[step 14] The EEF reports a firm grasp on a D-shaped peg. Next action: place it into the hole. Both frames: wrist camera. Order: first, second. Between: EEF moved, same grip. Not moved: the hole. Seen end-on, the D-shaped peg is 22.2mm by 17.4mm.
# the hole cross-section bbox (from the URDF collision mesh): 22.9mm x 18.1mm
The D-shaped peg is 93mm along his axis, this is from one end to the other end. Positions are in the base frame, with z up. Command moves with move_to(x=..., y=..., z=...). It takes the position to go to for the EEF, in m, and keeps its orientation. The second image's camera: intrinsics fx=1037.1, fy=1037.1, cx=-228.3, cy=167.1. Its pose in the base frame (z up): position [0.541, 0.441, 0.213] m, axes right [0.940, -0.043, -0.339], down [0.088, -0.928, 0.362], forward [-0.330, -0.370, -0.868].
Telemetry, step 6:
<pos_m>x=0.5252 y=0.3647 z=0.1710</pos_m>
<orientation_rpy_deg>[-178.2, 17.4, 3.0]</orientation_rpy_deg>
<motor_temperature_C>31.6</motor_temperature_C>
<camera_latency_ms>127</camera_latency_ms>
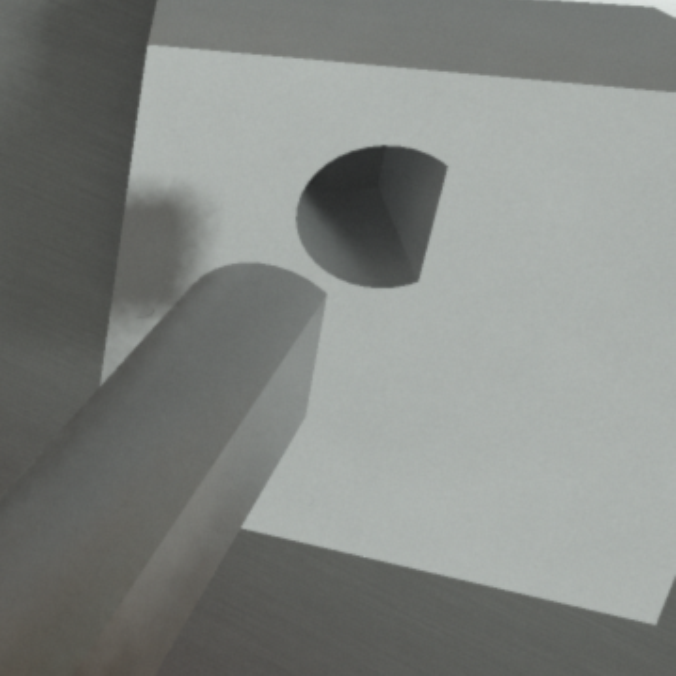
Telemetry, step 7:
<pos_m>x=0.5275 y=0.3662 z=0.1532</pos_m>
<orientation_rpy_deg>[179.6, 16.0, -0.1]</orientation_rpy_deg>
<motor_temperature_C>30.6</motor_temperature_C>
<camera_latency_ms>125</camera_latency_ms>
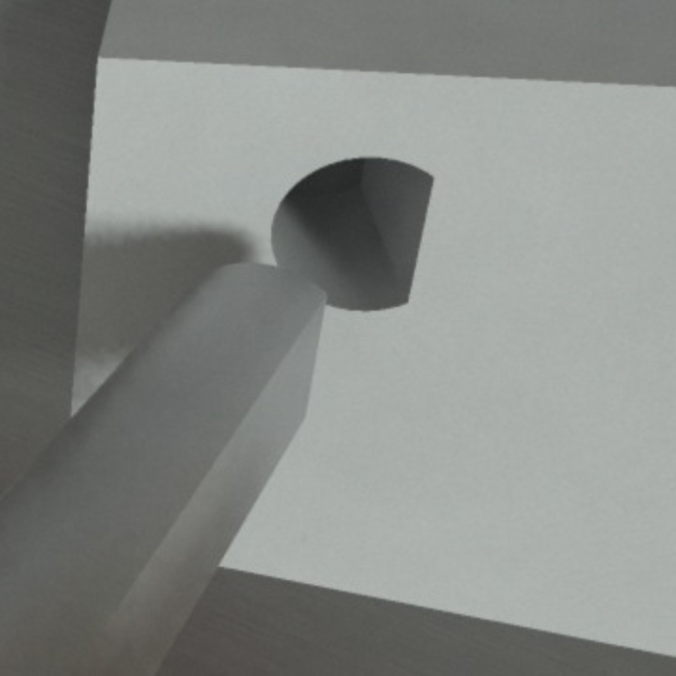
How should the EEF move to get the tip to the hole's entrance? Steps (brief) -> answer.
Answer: Now at x=0.5275 y=0.3662 z=0.1532
Move by x=0.0121 y=0.0100 z=-0.0143
x: 0.5275 + 0.0121 = 0.5396
y: 0.3662 + 0.0100 = 0.3762
z: 0.1532 - 0.0143 = 0.1389
Answer: move_to(x=0.5396, y=0.3762, z=0.1389)
